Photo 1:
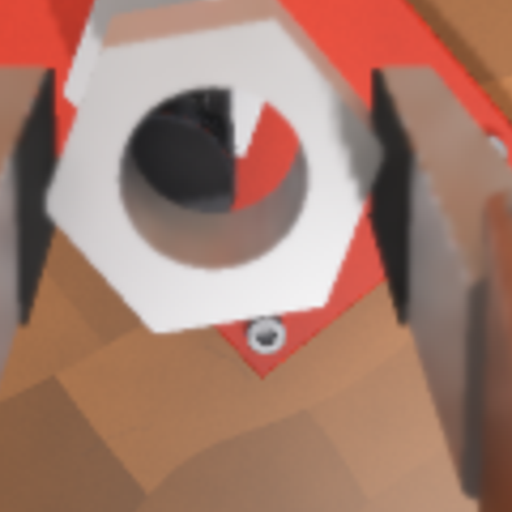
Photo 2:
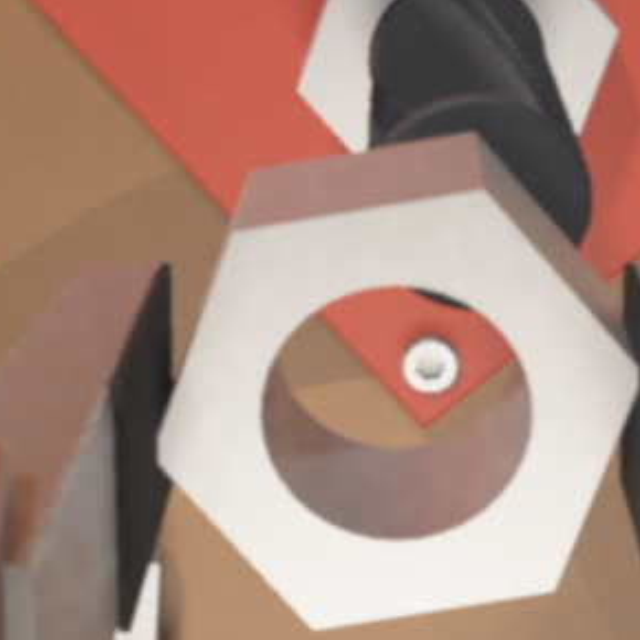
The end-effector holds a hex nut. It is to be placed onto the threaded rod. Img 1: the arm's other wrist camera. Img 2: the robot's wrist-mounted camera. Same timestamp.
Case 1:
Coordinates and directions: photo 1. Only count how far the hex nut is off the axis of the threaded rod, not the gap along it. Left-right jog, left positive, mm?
5 mm
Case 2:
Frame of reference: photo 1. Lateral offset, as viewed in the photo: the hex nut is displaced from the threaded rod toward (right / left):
Right
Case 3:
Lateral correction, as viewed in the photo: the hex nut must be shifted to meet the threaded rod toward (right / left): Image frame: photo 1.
Left
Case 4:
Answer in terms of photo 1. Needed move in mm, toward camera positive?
-8 mm
